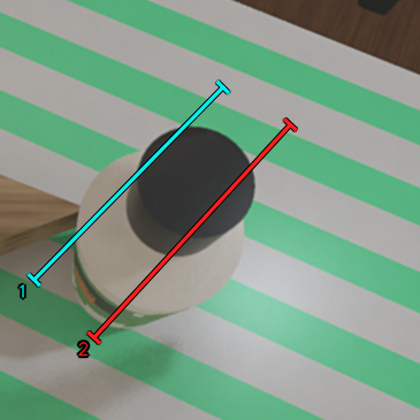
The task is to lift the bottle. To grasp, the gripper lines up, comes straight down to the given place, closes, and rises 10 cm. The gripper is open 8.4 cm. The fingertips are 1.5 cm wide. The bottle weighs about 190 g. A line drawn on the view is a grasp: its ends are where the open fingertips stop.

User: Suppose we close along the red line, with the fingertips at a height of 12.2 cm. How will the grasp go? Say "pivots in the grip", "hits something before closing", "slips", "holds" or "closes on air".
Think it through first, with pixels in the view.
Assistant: Open fingertips: (93, 337) and (290, 124)
Way in: clear.
The fingers overlap it by 2.1 cm from their tips.
Width at the pads: 2.7 cm
Once gripped, the pads press on it about 5° from head-on.
Weight: about 190 g
Center of mass: (141, 252), 0.8 cm horizontally from the middle of where it's gripped
The pads can hold that.
Answer: holds
